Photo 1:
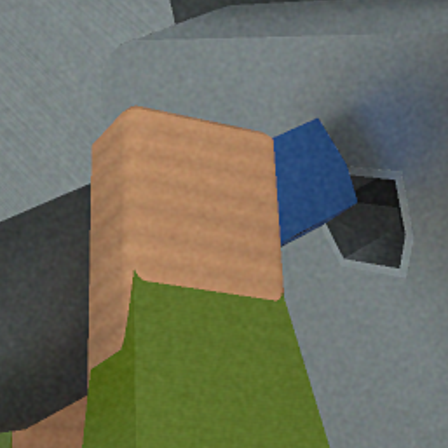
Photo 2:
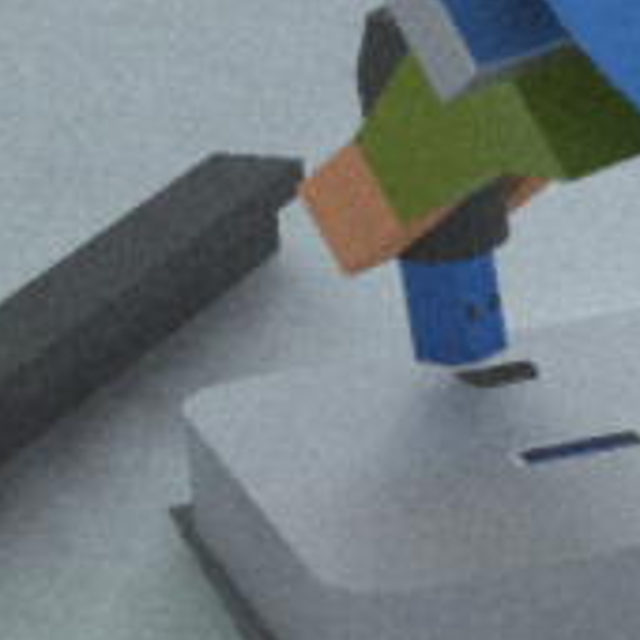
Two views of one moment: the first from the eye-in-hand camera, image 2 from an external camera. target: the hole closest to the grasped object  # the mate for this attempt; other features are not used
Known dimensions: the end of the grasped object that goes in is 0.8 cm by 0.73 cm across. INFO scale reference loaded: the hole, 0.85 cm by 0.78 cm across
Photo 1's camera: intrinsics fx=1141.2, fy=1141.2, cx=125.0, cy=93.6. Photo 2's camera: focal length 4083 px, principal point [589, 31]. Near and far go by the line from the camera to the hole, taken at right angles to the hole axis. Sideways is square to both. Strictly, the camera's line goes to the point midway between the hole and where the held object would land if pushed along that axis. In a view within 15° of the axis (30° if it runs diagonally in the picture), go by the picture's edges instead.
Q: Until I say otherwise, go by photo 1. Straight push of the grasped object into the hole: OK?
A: No. Swing the grasped object's back end 3 deg closer to the camera, pivoting on its tip. Turn it 30 deg clockwise, as seen from its back end. Move the grasped object 5 mm down in the image. Then slide it straight in.
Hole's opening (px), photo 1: [362, 219]
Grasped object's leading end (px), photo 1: [317, 174]
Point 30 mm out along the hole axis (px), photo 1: [77, 383]
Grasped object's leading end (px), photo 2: [466, 354]
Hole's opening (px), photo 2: [500, 375]
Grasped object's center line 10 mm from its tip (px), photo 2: [451, 265]
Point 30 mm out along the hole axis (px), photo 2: [472, 99]
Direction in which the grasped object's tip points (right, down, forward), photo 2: [0.15, 0.96, 0.23]
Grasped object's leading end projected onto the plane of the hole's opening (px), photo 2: [467, 369]
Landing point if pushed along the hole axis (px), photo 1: [330, 168]
